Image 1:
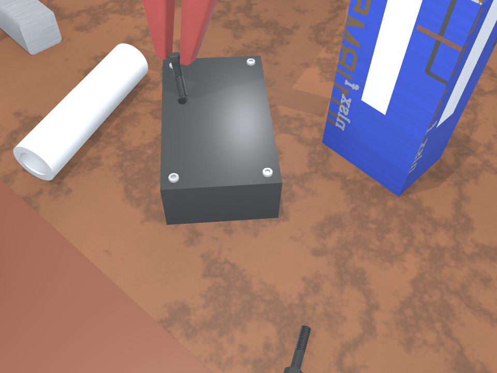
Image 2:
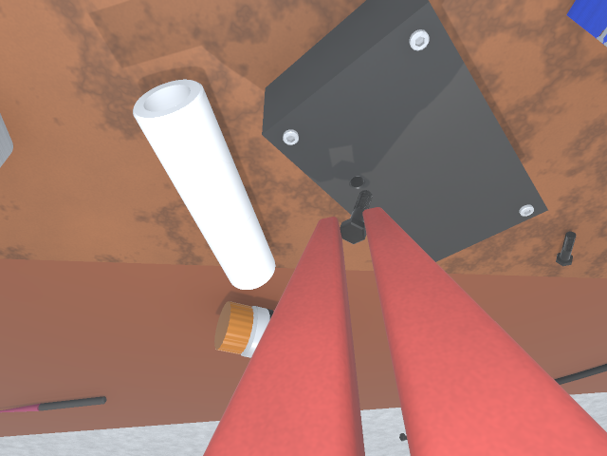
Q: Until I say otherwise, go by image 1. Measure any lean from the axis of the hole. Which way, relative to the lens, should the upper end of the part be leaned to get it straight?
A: Toward the lens
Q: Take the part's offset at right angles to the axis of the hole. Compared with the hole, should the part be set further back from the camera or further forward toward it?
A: Further back
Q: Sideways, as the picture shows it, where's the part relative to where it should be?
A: Too far right
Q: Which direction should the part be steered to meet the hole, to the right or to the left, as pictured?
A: It should be steered to the left.
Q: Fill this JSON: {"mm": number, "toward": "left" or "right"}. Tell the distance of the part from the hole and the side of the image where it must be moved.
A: {"mm": 0.9, "toward": "left"}
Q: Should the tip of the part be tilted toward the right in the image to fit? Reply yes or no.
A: no
